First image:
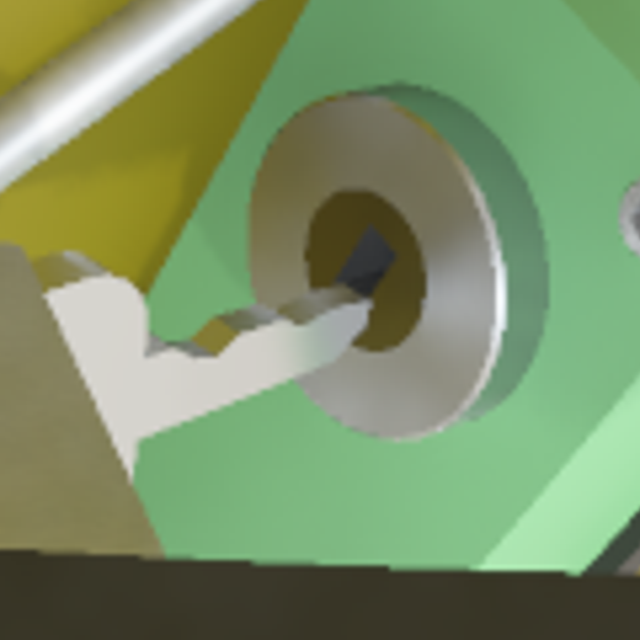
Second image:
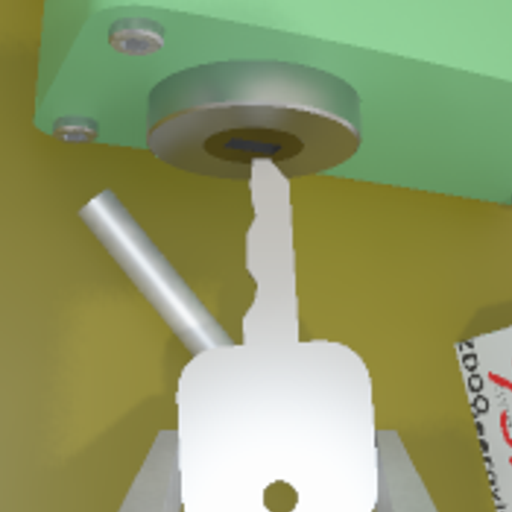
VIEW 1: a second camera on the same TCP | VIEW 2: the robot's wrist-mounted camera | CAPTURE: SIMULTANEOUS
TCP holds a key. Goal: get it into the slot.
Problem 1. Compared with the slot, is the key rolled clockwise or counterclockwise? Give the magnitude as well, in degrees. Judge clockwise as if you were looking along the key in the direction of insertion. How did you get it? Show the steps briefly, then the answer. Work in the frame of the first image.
Across its tip, its midline runs from (353,315) to (356,292)
Matched to the slot, that would run from (350,312) to (360,295)
So it's rolled about 23° counterclockwise
Final answer: 23° counterclockwise

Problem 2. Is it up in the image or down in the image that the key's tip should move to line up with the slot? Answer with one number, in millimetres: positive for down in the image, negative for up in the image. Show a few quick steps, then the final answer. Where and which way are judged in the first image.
Tip at (355,303), slot at (364,270)
Gap along the axis ≈ 3.1 mm
Pushed straight in, it lands at (384,295)
Its miss has a component of 29.6 px down in the image
Scale that way ≈ 13.85 px/mm
Offset = 29.6 / 13.85 = 2.1 mm
Final answer: -2.1

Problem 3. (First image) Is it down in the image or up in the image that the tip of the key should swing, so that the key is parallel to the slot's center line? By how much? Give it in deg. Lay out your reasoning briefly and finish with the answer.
Tip at (355,303)
20 mm back along its center line: (142,384)
If it were straight, that would be at (141,367)
The difference has a component of 17.4 px down in the image
At about 15.51 px/mm, that's 17.4 / 15.51 = 1.1 mm
Its tail end leans asin(1.1 / 20) = 3° that way, so its tip points up in the image
Final answer: 3° down

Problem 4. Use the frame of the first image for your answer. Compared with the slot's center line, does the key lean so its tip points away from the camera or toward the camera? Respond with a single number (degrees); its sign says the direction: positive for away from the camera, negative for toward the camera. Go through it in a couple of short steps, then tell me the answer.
Tip at (355,303)
20 mm back along its center line: (142,384)
If it were straight, that would be at (141,367)
The difference has a component of 4.2 px away from the camera
At about 9.46 px/mm, that's 4.2 / 9.46 = 0.4 mm
Its tail end leans asin(0.4 / 20) = 1° that way, so its tip points toward the camera
Final answer: -1
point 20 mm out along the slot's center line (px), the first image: (156,328)
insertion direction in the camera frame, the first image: [0.82, -0.17, 0.54]
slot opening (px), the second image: (253,146)
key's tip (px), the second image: (261,163)
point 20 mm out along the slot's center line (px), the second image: (252,309)
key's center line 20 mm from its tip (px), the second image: (270,331)
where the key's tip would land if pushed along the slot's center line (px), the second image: (261,139)
